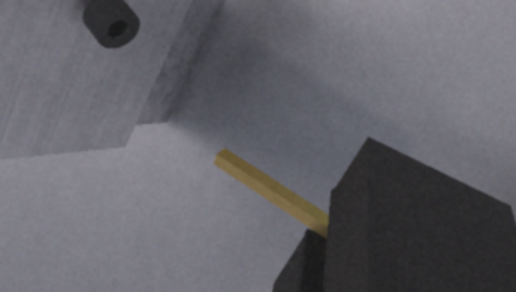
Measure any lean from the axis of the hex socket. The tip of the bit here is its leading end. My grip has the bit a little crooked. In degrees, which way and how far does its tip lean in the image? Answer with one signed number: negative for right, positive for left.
15°
